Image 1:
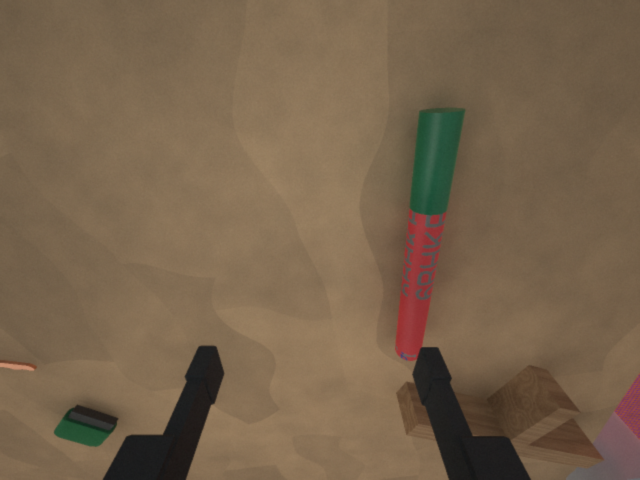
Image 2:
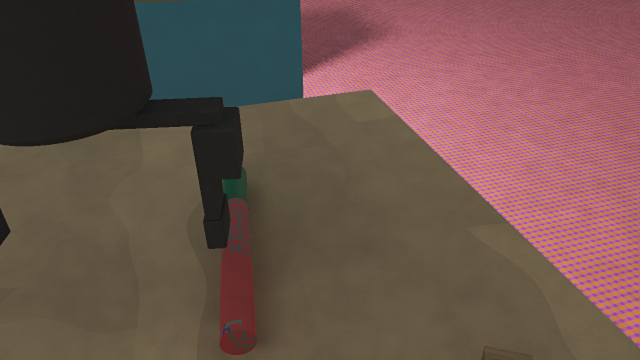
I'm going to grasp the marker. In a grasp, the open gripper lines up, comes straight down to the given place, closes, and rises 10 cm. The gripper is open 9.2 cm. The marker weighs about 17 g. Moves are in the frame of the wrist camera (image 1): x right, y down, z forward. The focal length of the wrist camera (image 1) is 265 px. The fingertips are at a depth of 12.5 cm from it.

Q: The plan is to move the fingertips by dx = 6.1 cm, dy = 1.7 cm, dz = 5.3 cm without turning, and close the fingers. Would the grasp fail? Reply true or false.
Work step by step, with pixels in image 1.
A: Open fingertips: (340, 349) and (477, 350)
Their height above the table: 0.4 cm
Way in: clear.
The fingers overlap it by 1.2 cm from their tips.
Width at the pads: 1.6 cm
Once gripped, the pads press on it head-on.
Weight: about 17 g
Center of mass: (420, 260), 7.0 cm horizontally from the middle of where it's gripped
The pads can hold that.
Answer: false

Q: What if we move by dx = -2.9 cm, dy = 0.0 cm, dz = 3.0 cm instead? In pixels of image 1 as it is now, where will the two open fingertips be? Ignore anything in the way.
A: (191, 337) and (348, 337)

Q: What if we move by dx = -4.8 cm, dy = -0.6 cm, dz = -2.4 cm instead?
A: (72, 371) and (312, 373)

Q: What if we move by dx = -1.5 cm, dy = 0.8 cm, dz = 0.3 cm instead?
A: (193, 372) and (382, 373)

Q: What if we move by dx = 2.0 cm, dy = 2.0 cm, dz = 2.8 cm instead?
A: (273, 372) and (432, 372)
